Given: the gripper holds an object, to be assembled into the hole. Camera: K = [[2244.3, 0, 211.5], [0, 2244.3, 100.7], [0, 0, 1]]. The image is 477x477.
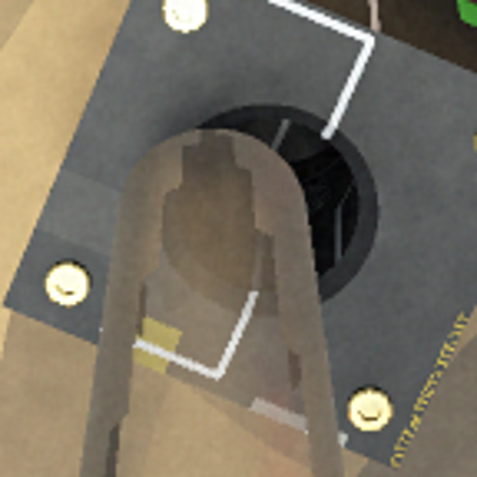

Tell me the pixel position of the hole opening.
[267, 211]

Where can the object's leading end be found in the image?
[211, 217]

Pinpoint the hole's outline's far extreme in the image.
[255, 297]

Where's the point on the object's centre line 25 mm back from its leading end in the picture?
[211, 300]

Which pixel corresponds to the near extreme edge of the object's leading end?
[222, 135]

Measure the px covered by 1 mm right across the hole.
9.6

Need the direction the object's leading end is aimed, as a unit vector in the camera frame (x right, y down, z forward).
[0.00, -0.24, 0.97]

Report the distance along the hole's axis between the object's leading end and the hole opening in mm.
12.4 mm

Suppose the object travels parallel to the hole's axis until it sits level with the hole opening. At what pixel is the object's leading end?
[218, 181]

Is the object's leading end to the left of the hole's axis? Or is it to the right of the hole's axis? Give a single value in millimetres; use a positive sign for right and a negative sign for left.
-5.5

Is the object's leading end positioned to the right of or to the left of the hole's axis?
left

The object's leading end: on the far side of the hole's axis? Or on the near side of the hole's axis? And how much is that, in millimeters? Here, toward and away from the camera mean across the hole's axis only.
near side, 2.5 mm

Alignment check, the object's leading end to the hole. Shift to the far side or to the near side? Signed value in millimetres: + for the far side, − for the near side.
2.5

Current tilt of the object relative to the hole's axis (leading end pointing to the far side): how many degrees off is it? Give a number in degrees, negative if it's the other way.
1

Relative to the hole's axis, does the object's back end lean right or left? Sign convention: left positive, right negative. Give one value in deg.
-3

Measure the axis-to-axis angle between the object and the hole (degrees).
3°
